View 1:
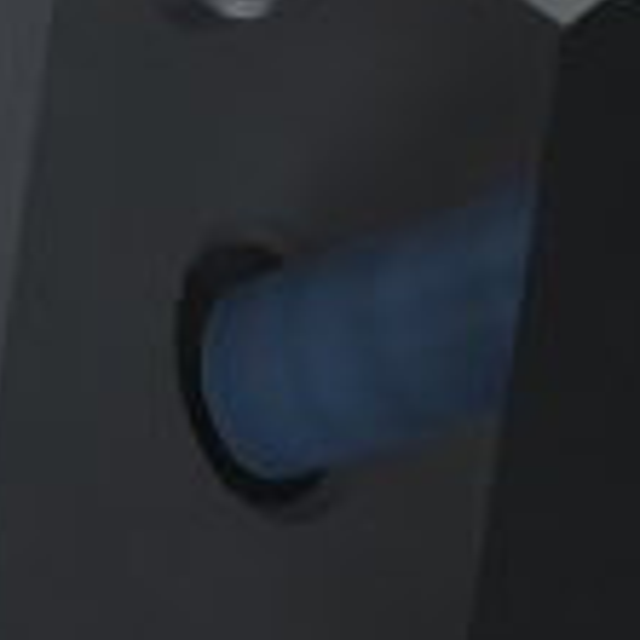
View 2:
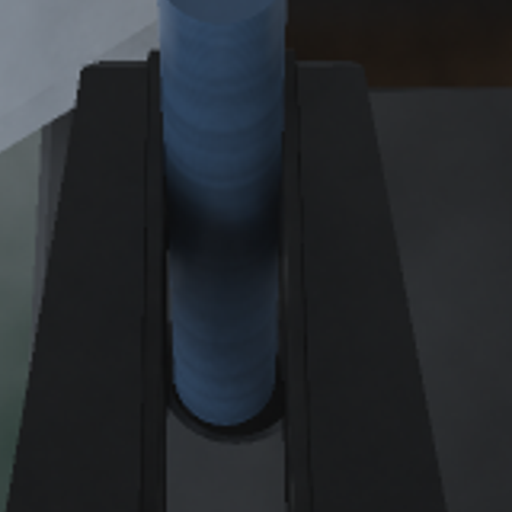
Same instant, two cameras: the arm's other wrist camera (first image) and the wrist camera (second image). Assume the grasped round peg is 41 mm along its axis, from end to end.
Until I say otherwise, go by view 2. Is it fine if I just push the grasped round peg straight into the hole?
Yes. It's lined up and straight, so guide it straight in.
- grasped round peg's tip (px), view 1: (265, 379)
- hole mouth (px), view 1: (276, 365)
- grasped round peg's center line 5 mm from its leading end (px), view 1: (400, 334)
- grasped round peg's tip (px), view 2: (224, 373)
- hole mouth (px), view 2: (235, 363)
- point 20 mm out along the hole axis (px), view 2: (234, 190)
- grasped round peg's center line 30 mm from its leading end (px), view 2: (222, 97)
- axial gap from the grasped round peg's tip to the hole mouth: 0.2 mm
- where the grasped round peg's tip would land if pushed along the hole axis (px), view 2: (224, 375)
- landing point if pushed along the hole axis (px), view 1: (261, 380)
